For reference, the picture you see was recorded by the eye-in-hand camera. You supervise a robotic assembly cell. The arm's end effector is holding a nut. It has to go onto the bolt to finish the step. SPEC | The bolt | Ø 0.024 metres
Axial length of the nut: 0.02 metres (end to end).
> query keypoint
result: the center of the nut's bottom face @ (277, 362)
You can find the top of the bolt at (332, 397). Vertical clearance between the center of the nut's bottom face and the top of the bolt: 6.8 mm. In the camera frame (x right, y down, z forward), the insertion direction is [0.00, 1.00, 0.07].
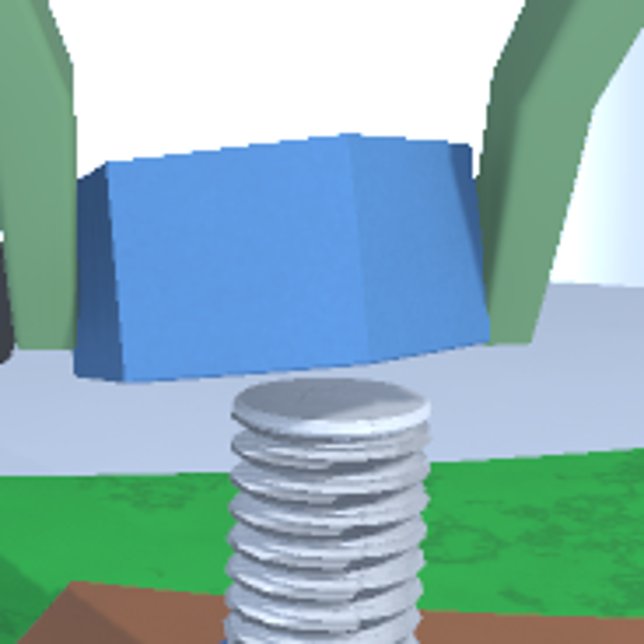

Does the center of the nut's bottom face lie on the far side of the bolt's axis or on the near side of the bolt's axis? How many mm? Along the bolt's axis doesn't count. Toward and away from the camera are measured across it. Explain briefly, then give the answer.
Lower end at (277, 362), bolt at (332, 397)
Gap along the axis ≈ 6.8 mm
Pushed straight on, it lands at (275, 425)
Its miss has a component of 29.2 px to the near side
Scale that way ≈ 2.17 px/mm
Offset = 29.2 / 2.17 = 13.5 mm
=> 13.5 mm to the near side

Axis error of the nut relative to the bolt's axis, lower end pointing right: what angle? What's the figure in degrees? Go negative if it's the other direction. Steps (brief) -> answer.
Lower end at (277, 362)
20 mm back along its center line: (260, 170)
If it were straight, that would be at (280, 169)
The difference has a component of 21.3 px left
At about 9.65 px/mm, that's 21.3 / 9.65 = 2.2 mm
Its upper end leans asin(2.2 / 20) = 6° that way, so its lower end points right
=> 6

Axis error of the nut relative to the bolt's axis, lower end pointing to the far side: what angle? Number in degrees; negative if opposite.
-9

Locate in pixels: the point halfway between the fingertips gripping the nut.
(276, 321)

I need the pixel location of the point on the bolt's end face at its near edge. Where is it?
(333, 421)

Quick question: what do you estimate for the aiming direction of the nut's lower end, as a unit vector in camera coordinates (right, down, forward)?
[0.08, 0.99, -0.09]

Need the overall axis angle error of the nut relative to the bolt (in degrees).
11
